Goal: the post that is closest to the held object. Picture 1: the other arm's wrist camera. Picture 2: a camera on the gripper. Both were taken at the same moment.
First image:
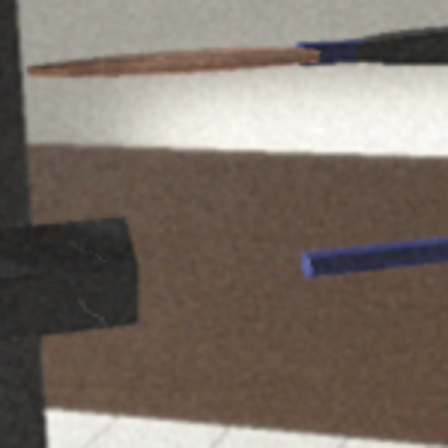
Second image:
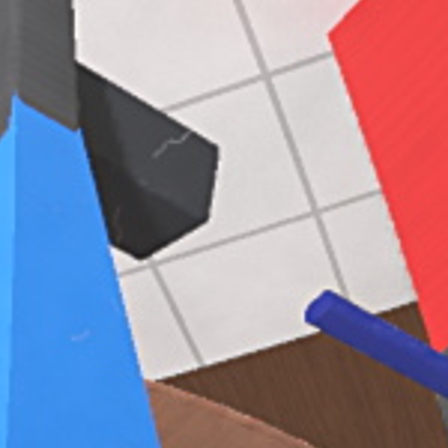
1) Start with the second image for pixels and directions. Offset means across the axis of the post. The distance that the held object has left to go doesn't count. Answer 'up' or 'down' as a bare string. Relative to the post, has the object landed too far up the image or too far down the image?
up
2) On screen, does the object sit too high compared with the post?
Yes
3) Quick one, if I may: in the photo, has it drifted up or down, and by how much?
Up, 2 mm
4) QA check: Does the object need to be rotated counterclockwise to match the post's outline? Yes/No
Yes
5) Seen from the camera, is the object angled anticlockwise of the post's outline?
No
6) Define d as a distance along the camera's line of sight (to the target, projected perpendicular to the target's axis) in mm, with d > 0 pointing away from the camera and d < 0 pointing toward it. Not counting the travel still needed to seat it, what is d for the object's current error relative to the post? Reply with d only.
-3
